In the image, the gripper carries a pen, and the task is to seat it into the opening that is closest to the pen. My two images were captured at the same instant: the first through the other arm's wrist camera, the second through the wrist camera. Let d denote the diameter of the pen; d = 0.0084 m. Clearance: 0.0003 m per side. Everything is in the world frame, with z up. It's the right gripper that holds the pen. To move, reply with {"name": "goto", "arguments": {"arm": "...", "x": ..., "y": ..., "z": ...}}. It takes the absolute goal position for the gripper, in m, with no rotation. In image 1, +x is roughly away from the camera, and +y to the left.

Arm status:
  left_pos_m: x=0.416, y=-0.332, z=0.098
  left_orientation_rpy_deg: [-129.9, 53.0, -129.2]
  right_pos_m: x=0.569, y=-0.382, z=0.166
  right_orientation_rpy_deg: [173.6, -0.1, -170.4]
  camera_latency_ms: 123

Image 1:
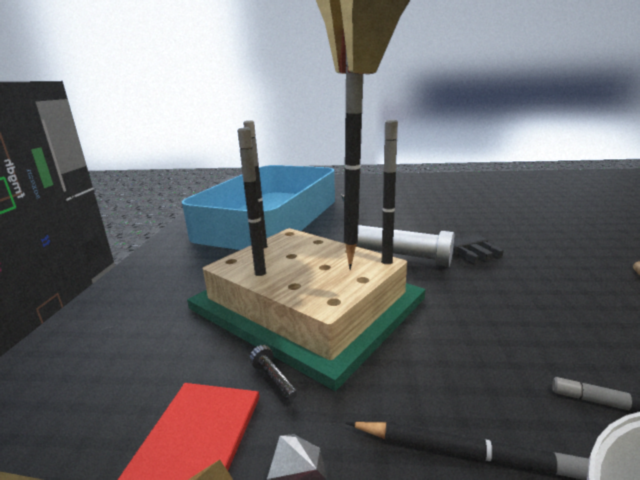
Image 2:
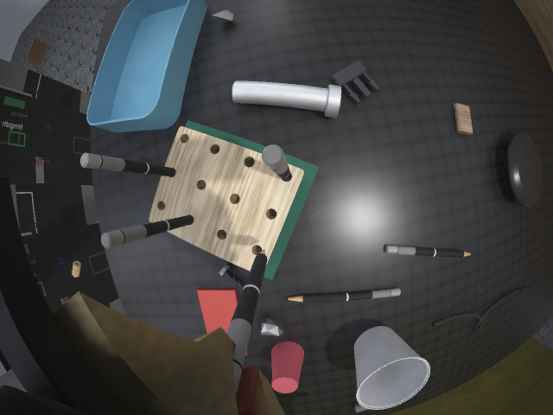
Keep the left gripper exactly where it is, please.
{"name": "goto", "arguments": {"arm": "left", "x": 0.416, "y": -0.332, "z": 0.098}}
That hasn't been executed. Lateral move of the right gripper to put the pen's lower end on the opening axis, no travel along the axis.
{"name": "goto", "arguments": {"arm": "right", "x": 0.567, "y": -0.371, "z": 0.166}}
